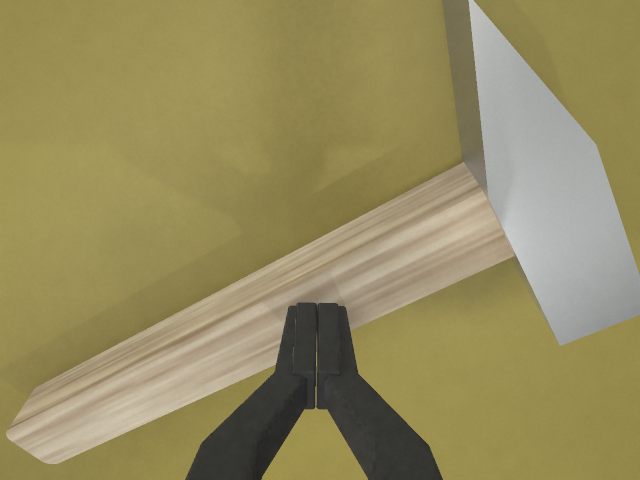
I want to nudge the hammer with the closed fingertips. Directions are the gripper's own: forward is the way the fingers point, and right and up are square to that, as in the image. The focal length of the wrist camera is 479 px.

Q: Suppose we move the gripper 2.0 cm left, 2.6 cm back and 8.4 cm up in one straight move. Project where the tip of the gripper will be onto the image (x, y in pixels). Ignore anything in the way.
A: (196, 24)

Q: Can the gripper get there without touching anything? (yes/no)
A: yes

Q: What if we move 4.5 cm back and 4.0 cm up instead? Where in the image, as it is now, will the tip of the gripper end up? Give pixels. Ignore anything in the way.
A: (317, 315)

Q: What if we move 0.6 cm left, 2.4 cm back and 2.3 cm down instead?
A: (294, 439)

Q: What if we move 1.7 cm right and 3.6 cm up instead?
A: (385, 214)
